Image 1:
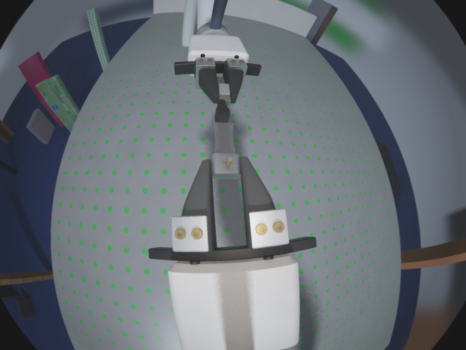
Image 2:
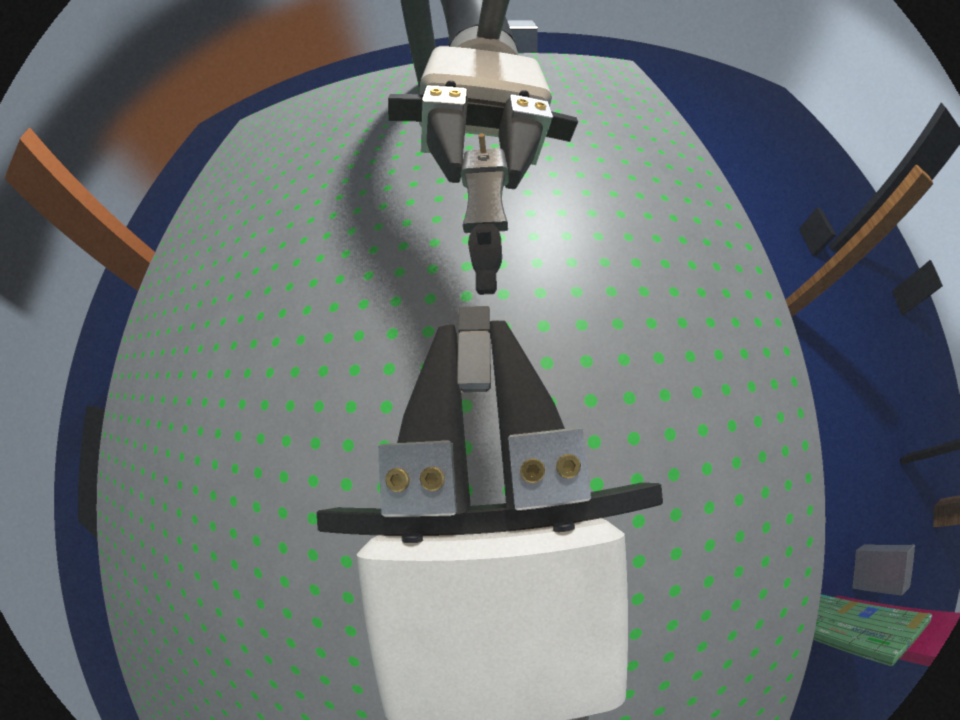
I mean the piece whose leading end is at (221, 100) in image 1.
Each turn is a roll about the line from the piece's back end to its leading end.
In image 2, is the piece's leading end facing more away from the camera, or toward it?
Toward
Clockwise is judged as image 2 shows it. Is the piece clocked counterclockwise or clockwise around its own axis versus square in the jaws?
Counterclockwise
